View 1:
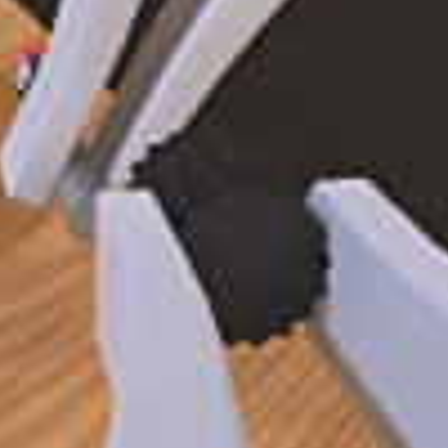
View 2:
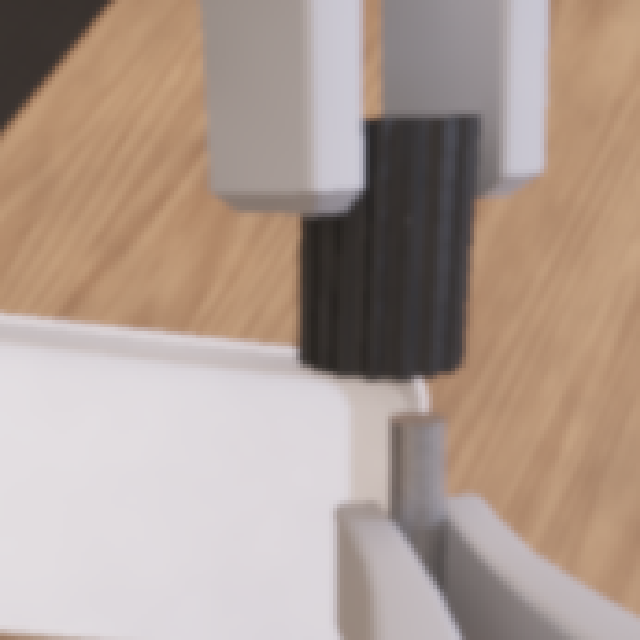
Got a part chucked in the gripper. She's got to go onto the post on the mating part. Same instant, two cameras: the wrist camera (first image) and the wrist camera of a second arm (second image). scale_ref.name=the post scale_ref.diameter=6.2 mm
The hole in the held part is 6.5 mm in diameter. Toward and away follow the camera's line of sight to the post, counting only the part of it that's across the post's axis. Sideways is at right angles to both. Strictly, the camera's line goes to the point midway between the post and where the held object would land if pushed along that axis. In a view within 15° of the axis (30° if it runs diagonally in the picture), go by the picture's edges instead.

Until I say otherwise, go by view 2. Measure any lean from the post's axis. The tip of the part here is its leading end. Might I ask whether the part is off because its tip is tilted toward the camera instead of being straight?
No
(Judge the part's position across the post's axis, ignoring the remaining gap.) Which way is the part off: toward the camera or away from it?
Toward the camera, 11.5 mm.
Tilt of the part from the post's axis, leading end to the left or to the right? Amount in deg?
Left, 3°
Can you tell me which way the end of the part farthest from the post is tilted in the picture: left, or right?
Right
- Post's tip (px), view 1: [91, 221]
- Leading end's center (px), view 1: [194, 195]
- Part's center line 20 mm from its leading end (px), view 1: [239, 258]
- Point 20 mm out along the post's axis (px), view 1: [117, 294]
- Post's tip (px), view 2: [416, 418]
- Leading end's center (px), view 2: [379, 361]
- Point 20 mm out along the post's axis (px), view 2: [417, 235]
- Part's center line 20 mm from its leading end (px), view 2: [387, 150]
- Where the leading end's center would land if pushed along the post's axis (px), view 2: [379, 448]
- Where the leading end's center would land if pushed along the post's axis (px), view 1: [177, 168]
